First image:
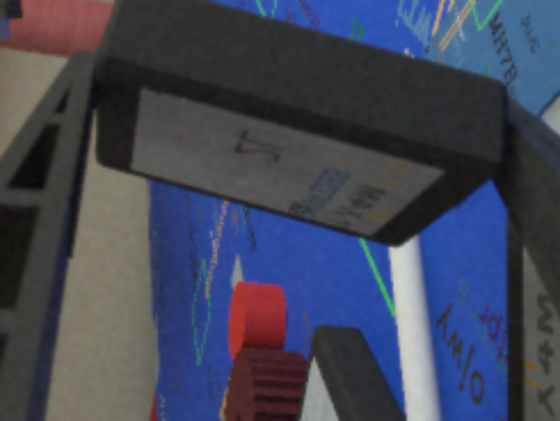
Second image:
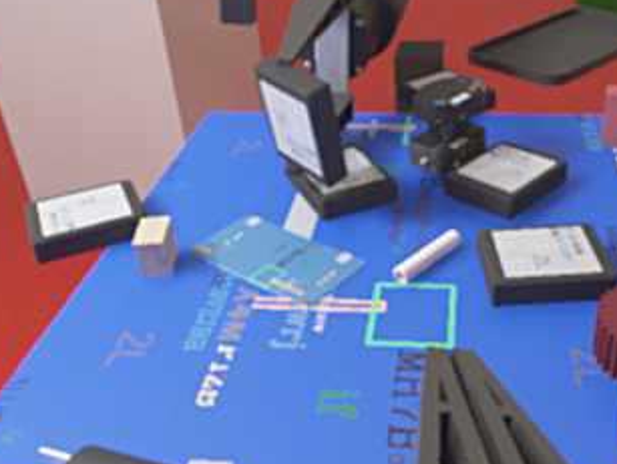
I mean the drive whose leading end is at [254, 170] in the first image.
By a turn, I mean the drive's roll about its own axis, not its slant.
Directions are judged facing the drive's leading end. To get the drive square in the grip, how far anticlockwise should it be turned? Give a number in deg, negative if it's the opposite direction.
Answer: -12
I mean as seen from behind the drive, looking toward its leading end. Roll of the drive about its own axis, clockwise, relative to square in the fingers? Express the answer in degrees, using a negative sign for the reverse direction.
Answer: 12
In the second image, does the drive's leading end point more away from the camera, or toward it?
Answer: toward
